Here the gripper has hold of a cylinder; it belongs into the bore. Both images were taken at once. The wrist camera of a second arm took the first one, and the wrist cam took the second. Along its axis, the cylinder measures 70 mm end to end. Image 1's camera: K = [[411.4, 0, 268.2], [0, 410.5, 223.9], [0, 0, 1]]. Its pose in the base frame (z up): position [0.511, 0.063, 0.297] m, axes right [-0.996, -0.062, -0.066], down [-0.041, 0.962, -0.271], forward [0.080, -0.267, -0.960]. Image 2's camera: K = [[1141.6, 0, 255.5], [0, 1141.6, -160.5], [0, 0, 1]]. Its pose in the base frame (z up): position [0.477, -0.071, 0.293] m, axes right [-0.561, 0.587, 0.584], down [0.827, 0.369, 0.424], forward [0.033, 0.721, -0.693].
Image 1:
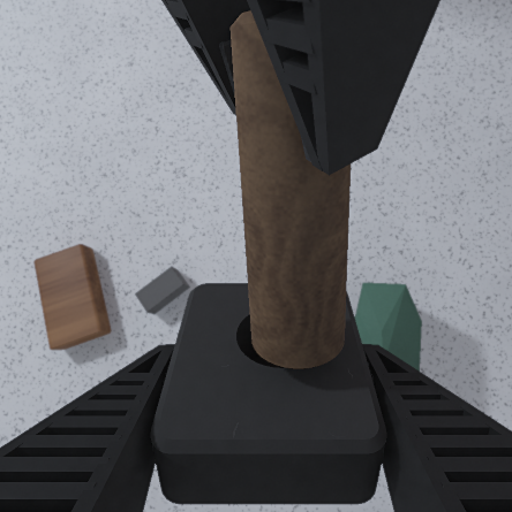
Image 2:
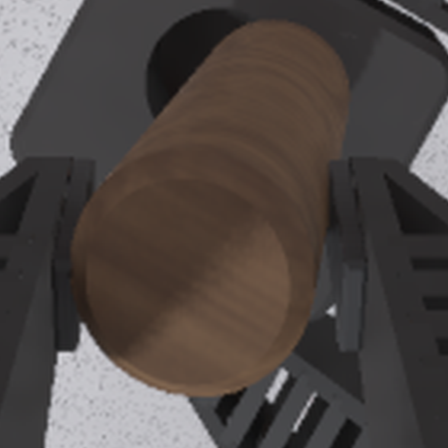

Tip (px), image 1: (297, 343)
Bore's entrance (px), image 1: (280, 334)
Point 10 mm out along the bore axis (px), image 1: (281, 302)
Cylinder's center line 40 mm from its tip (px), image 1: (295, 179)
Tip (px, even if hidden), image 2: (276, 91)
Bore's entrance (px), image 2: (220, 83)
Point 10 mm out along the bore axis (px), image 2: (216, 100)
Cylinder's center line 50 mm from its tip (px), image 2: (222, 205)
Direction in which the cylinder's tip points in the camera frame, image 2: [0.13, -0.01, 0.99]
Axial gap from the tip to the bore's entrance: 4 mm
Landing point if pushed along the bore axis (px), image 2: (276, 85)
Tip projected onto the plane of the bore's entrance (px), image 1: (297, 355)

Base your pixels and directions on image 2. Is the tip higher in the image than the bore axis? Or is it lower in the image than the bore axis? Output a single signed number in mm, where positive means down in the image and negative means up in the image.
0

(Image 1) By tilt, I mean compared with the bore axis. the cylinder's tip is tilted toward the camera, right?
yes

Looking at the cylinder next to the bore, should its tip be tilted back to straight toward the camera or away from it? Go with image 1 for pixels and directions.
Its tip should be tilted back away from the camera.
